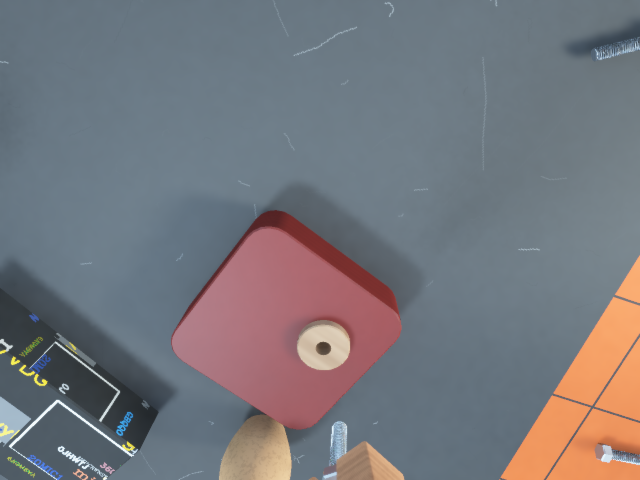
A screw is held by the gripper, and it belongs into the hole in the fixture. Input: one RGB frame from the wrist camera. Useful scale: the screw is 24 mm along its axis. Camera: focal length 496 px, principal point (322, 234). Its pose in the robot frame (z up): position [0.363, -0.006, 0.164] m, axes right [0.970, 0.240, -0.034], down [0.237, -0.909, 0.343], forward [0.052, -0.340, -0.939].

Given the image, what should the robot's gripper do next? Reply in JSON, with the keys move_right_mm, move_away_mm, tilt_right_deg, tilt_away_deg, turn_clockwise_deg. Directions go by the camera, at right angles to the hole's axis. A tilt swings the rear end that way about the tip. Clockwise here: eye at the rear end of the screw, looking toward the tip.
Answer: {"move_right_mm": -5.5, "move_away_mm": -1.1, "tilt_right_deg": 2, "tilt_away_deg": 11, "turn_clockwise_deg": 0}
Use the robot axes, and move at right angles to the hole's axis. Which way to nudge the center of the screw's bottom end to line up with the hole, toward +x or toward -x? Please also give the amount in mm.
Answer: 6 mm -x
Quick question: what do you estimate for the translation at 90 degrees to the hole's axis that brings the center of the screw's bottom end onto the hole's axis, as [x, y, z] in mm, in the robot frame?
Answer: [-5.6, -0.2, 0.0]
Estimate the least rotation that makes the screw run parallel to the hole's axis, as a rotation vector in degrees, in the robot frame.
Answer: [10, 4, 0]
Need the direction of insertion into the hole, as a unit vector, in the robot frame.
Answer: [0.00, 0.00, -1.00]
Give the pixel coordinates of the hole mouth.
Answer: (323, 348)
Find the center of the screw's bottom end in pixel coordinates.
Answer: (339, 427)
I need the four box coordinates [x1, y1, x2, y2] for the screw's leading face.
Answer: [332, 420, 346, 434]
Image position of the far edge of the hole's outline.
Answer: (323, 355)
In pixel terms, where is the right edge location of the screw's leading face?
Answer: (346, 428)
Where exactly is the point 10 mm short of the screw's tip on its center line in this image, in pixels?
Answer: (338, 449)
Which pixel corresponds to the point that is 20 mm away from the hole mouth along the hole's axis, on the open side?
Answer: (321, 386)
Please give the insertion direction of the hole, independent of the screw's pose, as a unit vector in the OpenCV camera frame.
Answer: [0.03, -0.34, 0.94]
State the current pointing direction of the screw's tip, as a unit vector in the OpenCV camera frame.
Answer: [0.07, -0.15, 0.99]
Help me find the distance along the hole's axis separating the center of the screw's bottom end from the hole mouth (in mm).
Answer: 36
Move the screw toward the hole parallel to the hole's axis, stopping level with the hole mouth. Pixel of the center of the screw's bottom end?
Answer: (339, 351)
